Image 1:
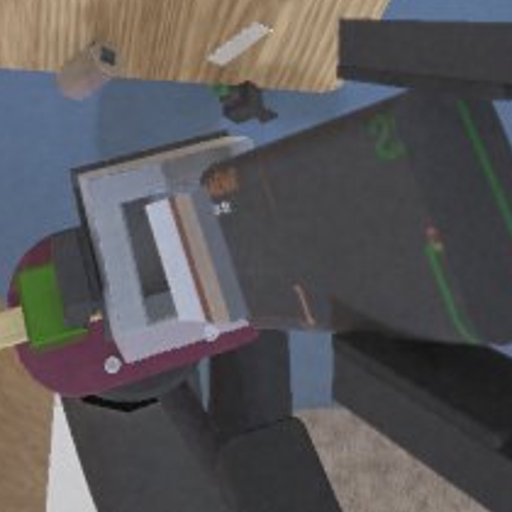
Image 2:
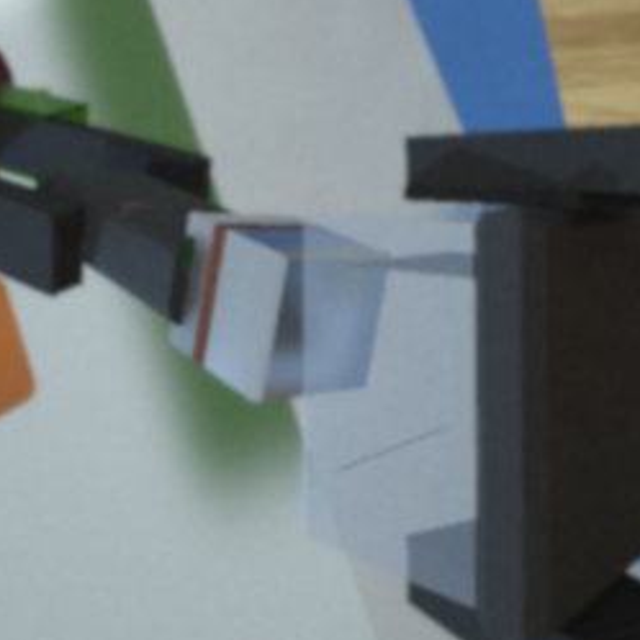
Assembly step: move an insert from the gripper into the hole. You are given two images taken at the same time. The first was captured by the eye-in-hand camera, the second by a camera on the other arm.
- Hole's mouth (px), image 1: (191, 245)
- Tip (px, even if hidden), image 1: (208, 243)
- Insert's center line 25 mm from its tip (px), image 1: (262, 235)
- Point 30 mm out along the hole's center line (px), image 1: (227, 268)
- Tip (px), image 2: (329, 327)
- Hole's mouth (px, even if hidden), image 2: (394, 349)
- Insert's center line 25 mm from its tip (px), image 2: (234, 277)
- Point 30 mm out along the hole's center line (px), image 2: (242, 321)
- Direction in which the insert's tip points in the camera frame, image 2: [0.56, 0.18, -0.81]
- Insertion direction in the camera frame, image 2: [0.68, -0.02, -0.73]
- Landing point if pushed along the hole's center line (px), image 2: (401, 340)
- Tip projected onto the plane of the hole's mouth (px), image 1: (194, 235)
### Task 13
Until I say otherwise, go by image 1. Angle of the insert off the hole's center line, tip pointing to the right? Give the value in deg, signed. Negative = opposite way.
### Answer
-9.3
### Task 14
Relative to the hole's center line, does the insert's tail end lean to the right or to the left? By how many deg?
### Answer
9.3 deg right
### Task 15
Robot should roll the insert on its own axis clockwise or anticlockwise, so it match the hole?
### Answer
clockwise
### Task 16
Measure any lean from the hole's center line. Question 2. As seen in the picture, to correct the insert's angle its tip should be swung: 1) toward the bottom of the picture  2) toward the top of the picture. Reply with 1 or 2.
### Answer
2
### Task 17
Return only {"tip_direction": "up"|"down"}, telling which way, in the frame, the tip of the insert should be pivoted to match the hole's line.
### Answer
{"tip_direction": "up"}
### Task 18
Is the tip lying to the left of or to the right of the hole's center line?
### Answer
Right
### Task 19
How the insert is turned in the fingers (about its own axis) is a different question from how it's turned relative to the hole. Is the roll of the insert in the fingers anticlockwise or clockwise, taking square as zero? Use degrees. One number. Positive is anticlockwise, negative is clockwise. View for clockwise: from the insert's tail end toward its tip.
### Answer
+13.6
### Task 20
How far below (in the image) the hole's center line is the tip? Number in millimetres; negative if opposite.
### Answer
-2.1
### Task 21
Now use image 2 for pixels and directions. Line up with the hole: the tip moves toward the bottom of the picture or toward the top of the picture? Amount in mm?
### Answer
1.6 mm down
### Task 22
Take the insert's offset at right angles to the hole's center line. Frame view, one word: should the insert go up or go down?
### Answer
down
